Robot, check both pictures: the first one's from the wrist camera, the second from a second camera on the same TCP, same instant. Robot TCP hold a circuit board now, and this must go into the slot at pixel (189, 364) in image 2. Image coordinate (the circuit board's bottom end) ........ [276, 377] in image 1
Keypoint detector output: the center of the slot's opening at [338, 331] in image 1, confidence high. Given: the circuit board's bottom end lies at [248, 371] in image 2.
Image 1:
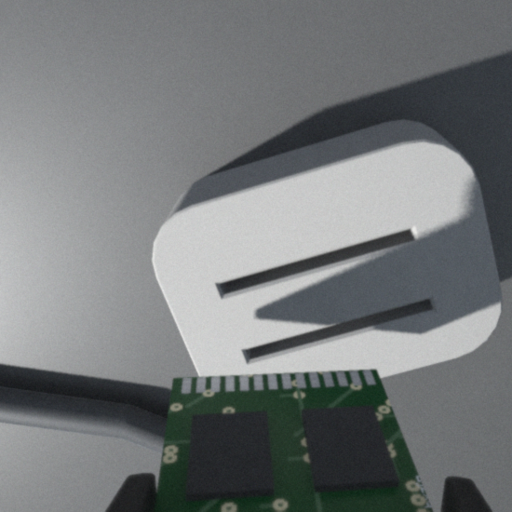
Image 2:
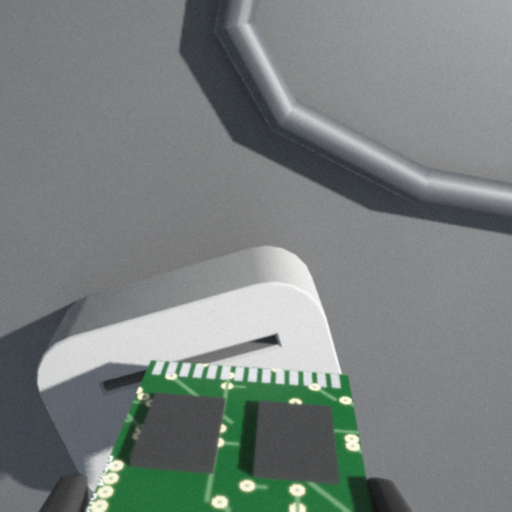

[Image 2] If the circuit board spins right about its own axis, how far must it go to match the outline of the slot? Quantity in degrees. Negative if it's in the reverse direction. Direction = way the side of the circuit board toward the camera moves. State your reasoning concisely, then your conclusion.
Across its leading end, its midline runs from [151, 364] to [347, 378]
Matched to the slot, that would run from [156, 390] to [345, 350]
So it's rolled about 19° right
Answer: -19

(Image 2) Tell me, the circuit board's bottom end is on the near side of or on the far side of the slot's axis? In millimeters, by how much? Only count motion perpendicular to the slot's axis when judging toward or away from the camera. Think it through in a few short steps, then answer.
Image 2: leading end at [248, 371], slot at [189, 364]
Image 1: leading end at [276, 377], slot at [338, 331]
Let g be the gap along the axis, d the offset away from image 2's camera, and s the offset to the right in image 2
s ≈ 9.3 mm
In image 2 it looks 0.1 mm out along the axis: 0.53 g + 0.84 d - 0.08 s = 0.1
In image 1 it looks 5.5 mm out along the axis: 0.5 g - 0.86 d - 0.14 s = 5.5
Solving: g = 7.4 mm, d = -3.6 mm
Answer: near side, 3.6 mm

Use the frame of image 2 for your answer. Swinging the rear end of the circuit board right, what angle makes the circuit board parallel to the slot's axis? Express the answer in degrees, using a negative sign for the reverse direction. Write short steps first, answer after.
Leading end at [248, 371]
20 mm back along its center line: [237, 461]
If it were straight, that would be at [254, 464]
The difference has a component of 17.6 px left
At about 8.44 px/mm, that's 17.6 / 8.44 = 2.1 mm
Its rear end leans asin(2.1 / 20) = 6° that way, so its leading end points right
Answer: +6

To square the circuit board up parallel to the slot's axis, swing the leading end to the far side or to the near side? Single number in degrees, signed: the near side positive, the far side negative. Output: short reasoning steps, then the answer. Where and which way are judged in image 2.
If it were straight, the circuit board would be seen about 33° from end-on
It's seen about 32° from end-on
Its rear end leans 33 - 32 = 1° to the near side, so its leading end points to the far side
Answer: +1

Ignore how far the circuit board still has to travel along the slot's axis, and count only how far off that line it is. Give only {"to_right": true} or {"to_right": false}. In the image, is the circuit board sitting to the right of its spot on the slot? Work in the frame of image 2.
{"to_right": true}

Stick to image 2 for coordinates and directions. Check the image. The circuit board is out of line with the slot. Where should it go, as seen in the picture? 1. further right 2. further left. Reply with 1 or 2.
2

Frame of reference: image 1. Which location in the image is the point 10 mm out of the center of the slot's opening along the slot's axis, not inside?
[342, 366]

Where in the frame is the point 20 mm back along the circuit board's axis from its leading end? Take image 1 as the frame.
[289, 477]

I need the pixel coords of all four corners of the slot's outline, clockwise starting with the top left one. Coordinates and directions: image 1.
[244, 351], [430, 300], [433, 311], [249, 361]

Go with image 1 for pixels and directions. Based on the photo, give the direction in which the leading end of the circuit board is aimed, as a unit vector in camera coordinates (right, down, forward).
[-0.12, -0.38, 0.92]

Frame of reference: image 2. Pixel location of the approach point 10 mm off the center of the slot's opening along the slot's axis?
[185, 401]

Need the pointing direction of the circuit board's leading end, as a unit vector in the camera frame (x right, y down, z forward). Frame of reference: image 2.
[0.09, -0.34, 0.94]

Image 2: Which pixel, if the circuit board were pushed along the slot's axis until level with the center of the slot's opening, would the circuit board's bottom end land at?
[246, 346]

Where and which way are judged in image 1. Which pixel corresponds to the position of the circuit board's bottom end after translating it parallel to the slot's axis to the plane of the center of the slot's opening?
[278, 350]
